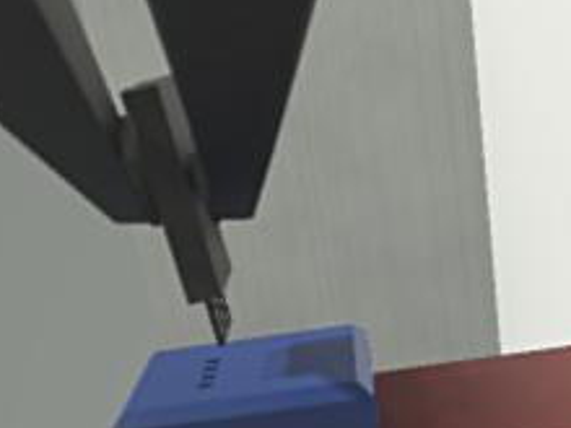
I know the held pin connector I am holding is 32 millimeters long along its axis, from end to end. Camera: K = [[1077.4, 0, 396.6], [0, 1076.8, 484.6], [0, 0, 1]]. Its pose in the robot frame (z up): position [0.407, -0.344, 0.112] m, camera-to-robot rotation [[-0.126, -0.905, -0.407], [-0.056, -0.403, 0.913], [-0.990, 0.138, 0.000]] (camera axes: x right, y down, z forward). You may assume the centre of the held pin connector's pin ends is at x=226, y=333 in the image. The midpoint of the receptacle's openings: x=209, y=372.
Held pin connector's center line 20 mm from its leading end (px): x=179, y=183
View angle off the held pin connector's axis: 76°
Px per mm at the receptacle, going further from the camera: 2.1
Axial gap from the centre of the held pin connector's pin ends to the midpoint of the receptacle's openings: 5.2 mm
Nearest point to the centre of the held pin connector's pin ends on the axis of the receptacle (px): x=201, y=335
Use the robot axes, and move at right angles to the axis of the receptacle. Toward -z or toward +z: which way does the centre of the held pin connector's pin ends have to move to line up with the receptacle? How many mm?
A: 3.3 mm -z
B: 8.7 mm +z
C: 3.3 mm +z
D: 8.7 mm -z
C
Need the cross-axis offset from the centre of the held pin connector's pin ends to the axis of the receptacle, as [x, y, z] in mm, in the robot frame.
[0.0, 0.7, 3.3]
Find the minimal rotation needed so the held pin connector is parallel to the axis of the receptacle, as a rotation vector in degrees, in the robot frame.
[0, 6, 0]
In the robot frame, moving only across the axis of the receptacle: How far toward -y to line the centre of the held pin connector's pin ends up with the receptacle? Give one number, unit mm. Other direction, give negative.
-0.7
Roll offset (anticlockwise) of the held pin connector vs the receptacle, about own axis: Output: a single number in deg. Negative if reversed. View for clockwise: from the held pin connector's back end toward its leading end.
0
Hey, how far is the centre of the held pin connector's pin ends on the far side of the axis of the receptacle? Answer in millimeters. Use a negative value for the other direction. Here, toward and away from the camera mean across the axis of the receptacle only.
-1.2
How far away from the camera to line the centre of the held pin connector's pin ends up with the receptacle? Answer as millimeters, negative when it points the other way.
+1.2
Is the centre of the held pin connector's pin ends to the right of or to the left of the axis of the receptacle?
Right
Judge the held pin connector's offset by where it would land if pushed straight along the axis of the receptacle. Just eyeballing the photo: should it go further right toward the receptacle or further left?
It should go further left.
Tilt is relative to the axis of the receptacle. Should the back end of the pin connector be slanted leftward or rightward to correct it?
It should be slanted rightward.
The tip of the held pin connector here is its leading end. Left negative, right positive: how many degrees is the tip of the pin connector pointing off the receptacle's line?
6°
